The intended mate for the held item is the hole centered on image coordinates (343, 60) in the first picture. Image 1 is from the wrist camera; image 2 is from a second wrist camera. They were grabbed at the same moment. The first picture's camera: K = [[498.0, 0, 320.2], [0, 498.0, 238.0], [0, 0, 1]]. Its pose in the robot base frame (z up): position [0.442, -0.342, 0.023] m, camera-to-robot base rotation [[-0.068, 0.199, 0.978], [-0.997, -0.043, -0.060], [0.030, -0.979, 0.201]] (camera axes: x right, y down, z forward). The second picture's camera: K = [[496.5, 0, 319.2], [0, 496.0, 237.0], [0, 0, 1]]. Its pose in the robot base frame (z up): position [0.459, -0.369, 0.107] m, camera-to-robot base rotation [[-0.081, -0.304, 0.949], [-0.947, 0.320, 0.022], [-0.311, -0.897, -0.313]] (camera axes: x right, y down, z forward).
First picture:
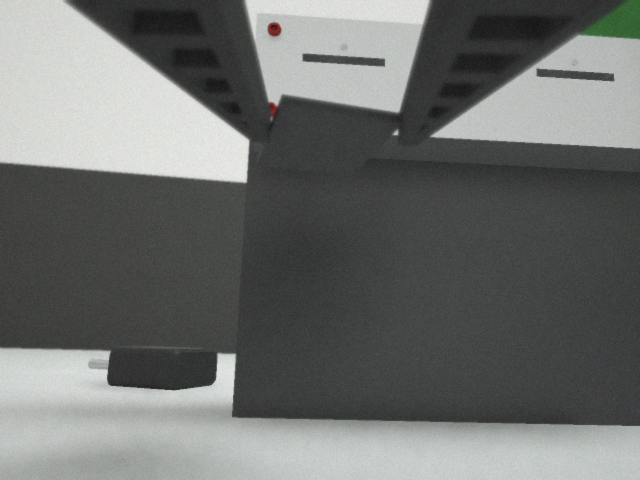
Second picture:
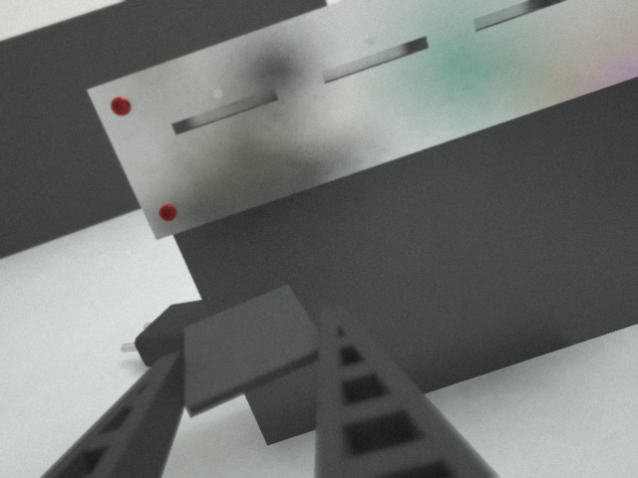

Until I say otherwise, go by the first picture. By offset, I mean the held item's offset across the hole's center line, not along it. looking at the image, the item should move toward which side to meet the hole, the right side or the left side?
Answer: the right side
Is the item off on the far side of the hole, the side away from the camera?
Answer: No
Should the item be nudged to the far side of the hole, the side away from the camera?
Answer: Yes
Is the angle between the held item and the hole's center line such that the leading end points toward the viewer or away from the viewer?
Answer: Toward
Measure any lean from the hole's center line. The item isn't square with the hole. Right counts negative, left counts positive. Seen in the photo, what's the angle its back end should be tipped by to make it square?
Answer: 11.1°
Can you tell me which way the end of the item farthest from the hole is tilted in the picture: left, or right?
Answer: Right
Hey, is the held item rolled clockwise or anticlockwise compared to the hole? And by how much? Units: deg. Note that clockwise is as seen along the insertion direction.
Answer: Clockwise, 0.1 degrees
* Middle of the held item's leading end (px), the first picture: (305, 166)
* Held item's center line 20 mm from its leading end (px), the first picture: (327, 134)
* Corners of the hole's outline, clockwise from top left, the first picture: (302, 53), (384, 58), (384, 66), (302, 61)
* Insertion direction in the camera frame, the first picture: [-0.07, 0.20, 0.98]
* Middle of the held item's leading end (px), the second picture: (238, 309)
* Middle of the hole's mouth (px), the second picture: (224, 111)
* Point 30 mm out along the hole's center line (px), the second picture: (206, 123)
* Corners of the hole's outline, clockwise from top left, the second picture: (171, 123), (274, 88), (278, 99), (175, 135)
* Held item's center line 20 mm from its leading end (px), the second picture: (250, 348)
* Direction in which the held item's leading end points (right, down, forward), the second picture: [-0.26, -0.22, 0.94]
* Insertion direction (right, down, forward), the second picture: [-0.08, -0.30, 0.95]
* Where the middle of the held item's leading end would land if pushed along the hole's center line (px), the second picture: (243, 280)
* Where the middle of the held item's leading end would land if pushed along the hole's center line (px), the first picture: (303, 186)
